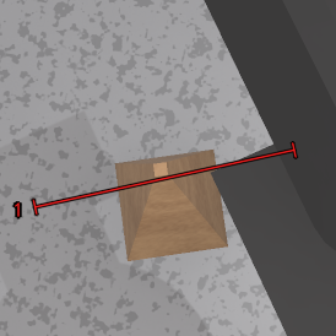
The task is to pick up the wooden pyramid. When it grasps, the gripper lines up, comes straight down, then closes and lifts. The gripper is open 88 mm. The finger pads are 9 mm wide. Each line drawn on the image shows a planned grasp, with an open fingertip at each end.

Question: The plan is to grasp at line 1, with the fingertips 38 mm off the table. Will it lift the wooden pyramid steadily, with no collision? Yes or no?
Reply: Yes
